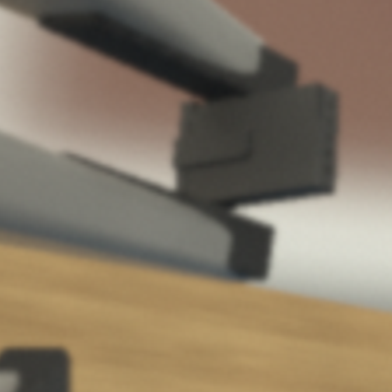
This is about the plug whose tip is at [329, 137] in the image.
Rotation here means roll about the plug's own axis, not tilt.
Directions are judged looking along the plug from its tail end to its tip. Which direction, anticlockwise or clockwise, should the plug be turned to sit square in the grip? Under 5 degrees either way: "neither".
neither
